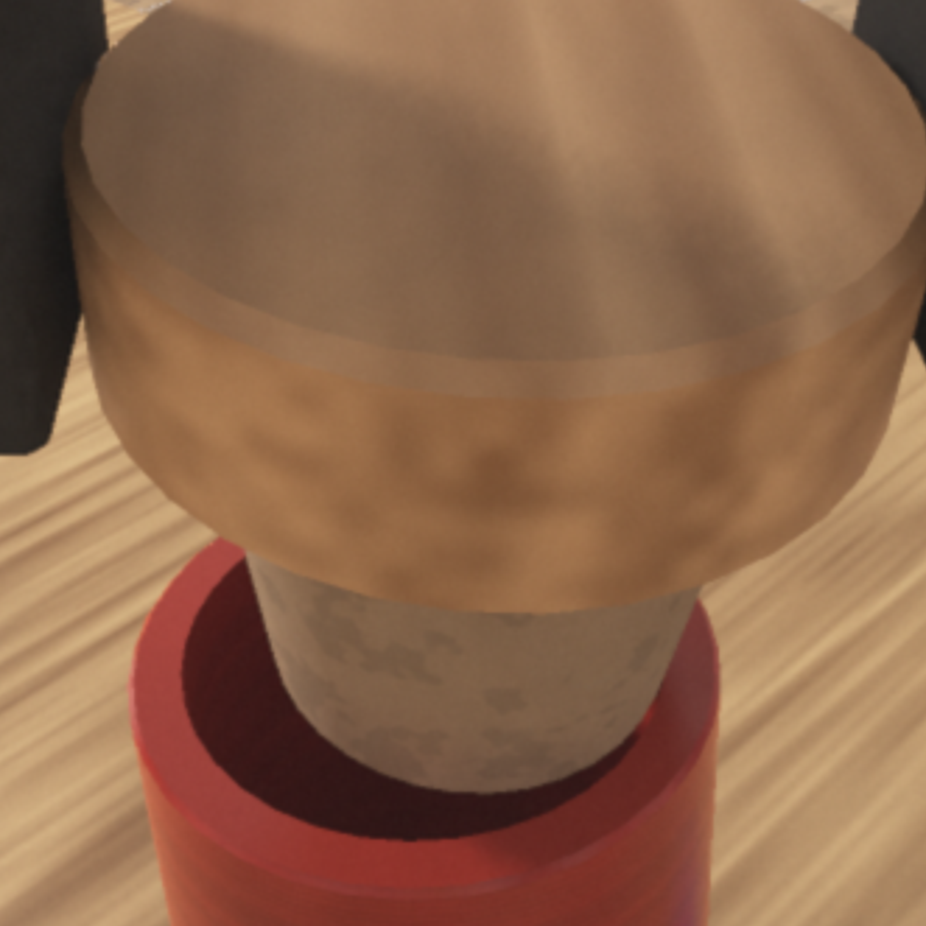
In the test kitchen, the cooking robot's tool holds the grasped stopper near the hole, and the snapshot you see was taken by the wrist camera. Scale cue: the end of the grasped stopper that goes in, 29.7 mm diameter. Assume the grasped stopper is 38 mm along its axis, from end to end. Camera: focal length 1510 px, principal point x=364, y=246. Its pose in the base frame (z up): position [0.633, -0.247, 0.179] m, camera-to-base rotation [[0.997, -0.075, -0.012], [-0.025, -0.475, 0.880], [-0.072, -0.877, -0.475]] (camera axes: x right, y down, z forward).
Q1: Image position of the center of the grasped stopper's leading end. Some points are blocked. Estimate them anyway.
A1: x=467, y=622
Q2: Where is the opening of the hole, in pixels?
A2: x=420, y=644
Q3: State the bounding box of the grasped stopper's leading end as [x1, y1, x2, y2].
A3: [274, 484, 664, 791]
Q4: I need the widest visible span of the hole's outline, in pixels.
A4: 482
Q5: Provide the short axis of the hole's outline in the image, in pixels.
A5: 344
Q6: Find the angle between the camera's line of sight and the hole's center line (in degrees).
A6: 47
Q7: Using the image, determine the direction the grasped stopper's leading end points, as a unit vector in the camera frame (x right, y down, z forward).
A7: [0.00, 0.82, 0.58]
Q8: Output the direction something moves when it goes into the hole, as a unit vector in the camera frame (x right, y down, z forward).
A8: [0.07, 0.88, 0.48]
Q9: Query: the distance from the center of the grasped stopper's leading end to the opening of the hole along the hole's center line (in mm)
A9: 2
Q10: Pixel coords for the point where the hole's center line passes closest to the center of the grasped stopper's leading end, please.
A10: x=418, y=621
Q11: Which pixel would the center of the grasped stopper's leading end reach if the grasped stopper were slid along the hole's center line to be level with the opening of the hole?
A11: x=468, y=644
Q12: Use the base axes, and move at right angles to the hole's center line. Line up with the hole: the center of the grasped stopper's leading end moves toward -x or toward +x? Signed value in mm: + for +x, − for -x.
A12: -3
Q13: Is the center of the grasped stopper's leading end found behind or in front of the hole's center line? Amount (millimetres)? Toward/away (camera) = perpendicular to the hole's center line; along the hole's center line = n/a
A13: 0 mm
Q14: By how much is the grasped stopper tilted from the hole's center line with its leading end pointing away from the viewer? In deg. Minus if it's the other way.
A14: +7
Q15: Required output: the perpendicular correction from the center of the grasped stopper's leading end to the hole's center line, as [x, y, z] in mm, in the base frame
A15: [-3.0, 0.4, 0.0]
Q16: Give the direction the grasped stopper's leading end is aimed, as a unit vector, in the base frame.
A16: [-0.07, 0.12, -0.99]
